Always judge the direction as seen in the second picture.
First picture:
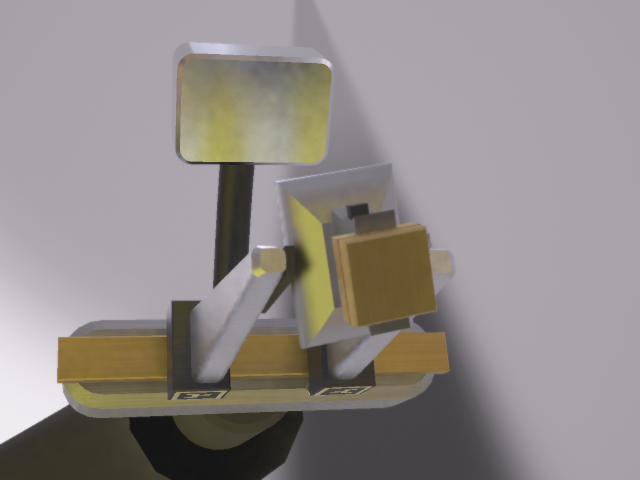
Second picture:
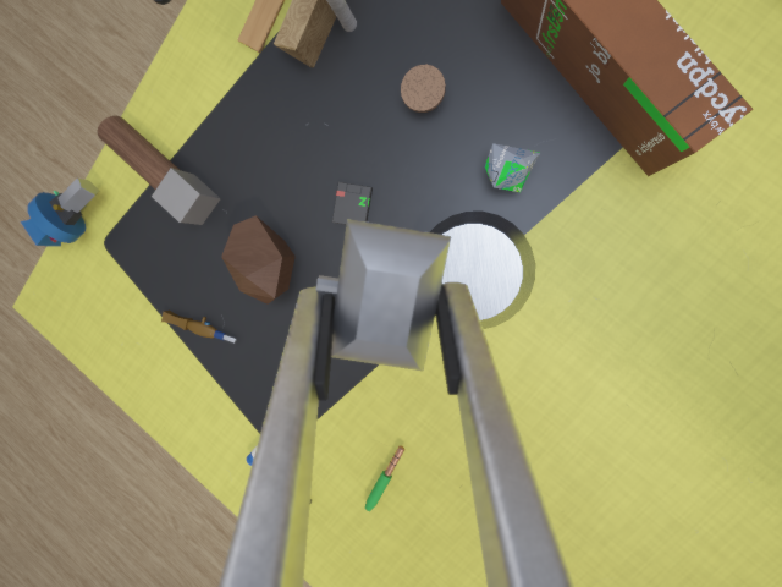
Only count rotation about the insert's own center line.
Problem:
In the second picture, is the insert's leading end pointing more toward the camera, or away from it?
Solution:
Away

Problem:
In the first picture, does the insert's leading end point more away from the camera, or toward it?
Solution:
Toward

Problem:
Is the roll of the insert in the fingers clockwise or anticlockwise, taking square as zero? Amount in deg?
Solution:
Clockwise, 11°
